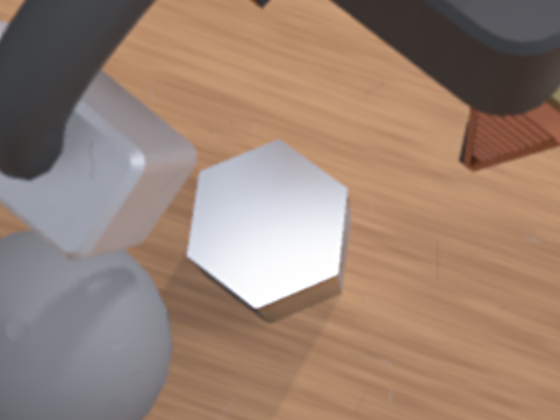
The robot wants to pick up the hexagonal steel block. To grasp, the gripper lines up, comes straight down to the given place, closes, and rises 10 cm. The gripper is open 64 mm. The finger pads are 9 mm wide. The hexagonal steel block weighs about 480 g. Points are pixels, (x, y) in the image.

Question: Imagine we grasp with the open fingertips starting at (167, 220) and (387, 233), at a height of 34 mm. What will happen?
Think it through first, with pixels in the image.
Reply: Way in: clear.
The fingers overlap it by 4 mm from their tips.
Width at the pads: 42 mm
Once gripped, the pads press on it head-on.
Weight: about 480 g
Center of mass: (274, 235), 1 mm horizontally from the middle of where it's gripped
The pads can hold that.
Answer: It's held firmly, and lifts cleanly.
